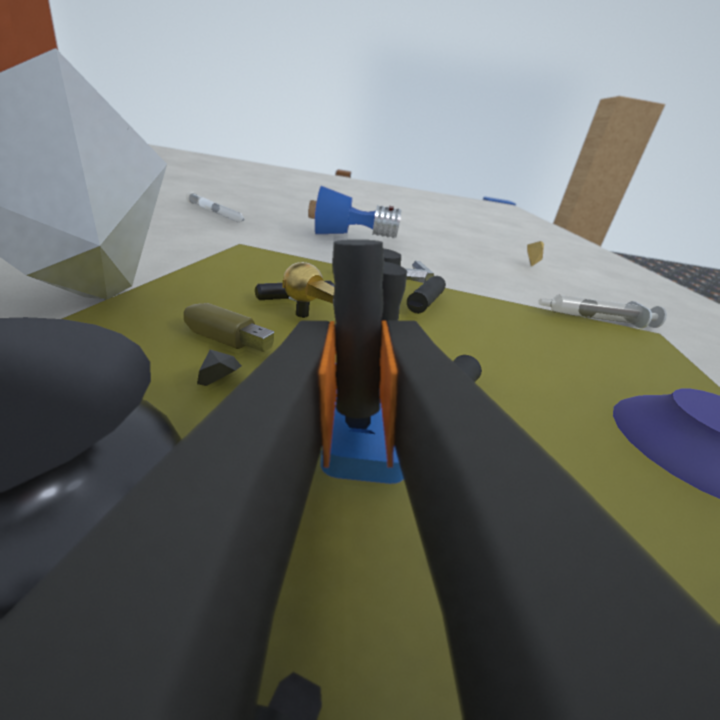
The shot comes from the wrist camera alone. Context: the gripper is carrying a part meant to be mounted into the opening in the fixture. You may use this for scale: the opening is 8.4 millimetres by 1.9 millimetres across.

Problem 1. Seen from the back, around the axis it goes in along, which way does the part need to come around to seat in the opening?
Counterclockwise

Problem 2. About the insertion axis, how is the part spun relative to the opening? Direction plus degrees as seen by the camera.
CW 10°

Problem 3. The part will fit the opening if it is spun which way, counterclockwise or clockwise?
counterclockwise

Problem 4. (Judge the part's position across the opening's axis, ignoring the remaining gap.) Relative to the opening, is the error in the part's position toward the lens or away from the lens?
Toward the lens

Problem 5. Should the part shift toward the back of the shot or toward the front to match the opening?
Toward the back

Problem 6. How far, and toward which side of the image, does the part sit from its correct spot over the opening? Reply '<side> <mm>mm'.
left 1.4mm

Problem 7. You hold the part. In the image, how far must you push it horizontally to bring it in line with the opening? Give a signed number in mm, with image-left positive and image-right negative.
-1.4 mm

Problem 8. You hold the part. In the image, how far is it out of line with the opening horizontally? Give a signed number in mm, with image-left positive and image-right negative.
+1.4 mm

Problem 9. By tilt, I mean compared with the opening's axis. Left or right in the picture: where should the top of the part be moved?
Right

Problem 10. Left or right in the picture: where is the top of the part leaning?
Left

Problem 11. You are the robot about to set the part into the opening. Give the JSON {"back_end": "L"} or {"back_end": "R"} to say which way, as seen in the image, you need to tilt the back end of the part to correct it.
{"back_end": "R"}

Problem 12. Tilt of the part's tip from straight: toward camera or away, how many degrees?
Toward, 6°
